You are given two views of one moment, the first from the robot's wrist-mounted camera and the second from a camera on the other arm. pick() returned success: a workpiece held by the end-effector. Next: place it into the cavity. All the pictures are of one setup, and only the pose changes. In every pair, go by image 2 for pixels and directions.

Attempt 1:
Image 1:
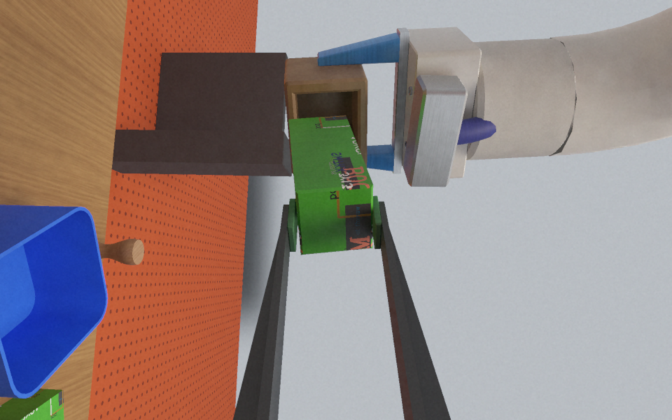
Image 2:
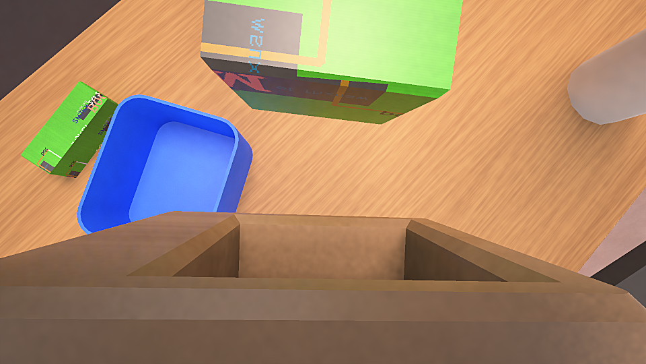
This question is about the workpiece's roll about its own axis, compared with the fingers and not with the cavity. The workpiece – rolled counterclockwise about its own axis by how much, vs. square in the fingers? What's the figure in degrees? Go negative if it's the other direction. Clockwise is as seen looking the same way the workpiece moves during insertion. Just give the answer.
0

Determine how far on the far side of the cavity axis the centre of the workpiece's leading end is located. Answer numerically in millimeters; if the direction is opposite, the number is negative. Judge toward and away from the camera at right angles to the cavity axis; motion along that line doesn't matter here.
+6

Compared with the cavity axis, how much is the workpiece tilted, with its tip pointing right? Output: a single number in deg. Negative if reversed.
-4

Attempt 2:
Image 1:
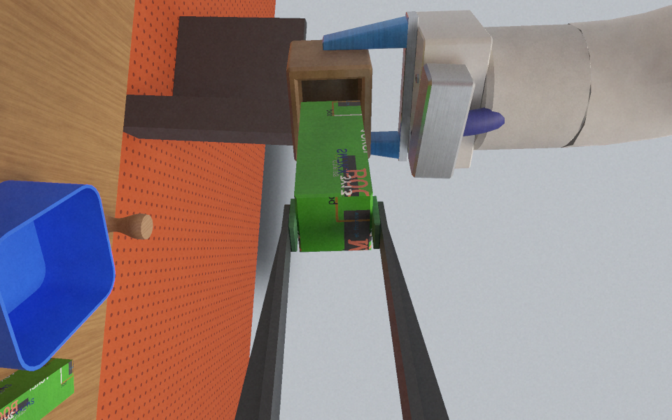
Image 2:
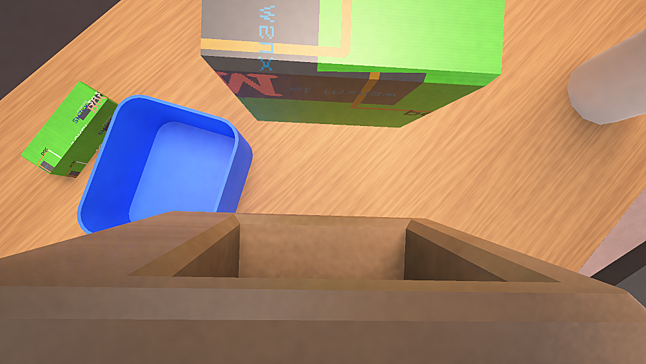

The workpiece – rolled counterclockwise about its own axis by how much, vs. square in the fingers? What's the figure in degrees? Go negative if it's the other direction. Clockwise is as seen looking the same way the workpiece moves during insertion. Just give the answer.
0

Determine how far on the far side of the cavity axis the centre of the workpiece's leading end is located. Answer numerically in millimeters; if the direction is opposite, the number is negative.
0

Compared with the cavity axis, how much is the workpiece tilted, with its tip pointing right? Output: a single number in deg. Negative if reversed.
0

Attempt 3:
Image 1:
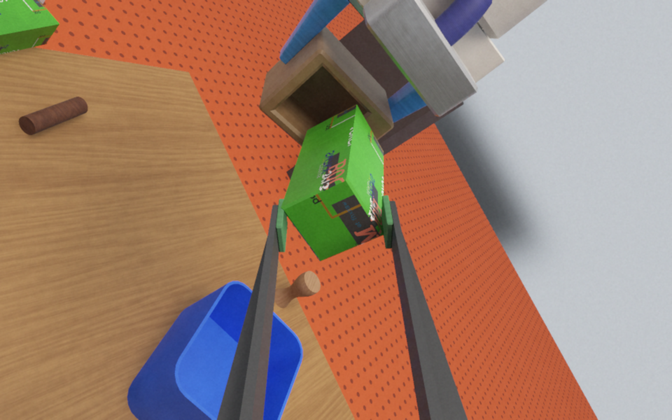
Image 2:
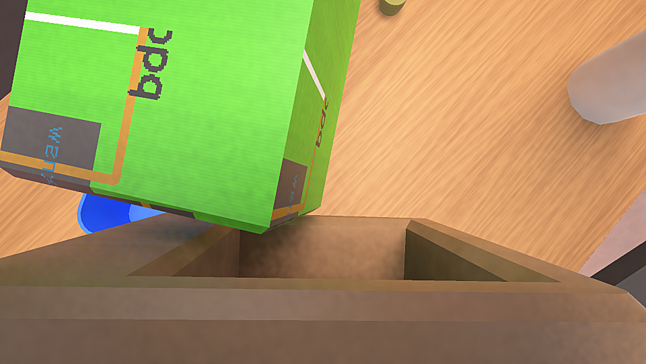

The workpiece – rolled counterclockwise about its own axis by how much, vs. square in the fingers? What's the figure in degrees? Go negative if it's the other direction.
+29

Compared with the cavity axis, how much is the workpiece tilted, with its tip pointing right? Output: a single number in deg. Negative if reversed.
-9
